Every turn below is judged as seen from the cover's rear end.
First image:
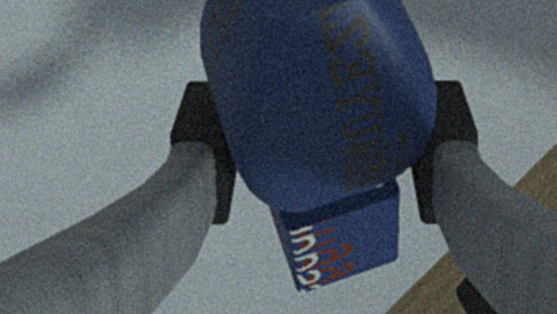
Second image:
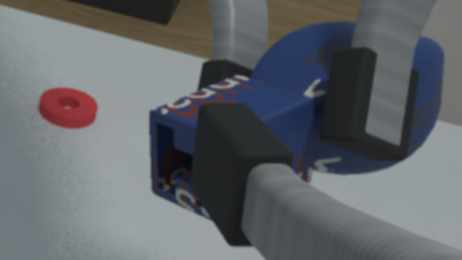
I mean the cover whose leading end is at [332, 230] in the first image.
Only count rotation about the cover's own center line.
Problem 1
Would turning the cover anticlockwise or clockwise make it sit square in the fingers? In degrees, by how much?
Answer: 19° clockwise
